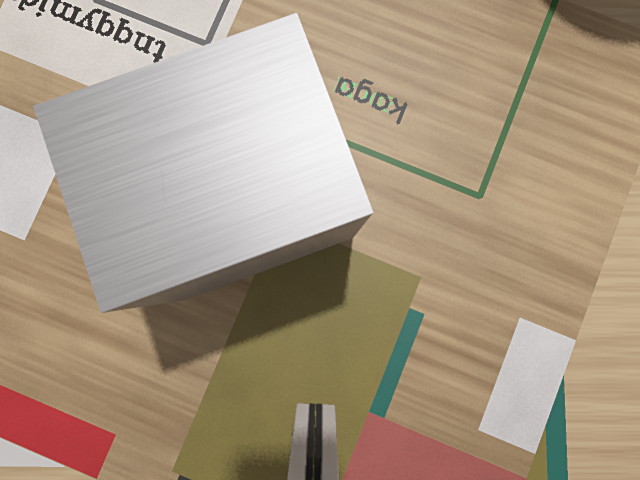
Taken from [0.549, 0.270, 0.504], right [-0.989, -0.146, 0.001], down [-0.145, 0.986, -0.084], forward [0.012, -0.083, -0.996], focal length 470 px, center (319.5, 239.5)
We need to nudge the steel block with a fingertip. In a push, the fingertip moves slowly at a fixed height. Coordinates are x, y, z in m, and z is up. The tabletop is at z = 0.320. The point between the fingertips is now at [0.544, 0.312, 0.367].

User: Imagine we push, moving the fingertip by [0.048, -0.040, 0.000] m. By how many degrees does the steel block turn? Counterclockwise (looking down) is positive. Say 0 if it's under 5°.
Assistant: -20

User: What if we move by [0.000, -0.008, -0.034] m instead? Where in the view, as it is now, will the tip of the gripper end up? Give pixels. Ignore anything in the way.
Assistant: [319, 375]

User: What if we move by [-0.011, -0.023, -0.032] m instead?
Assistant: [355, 339]
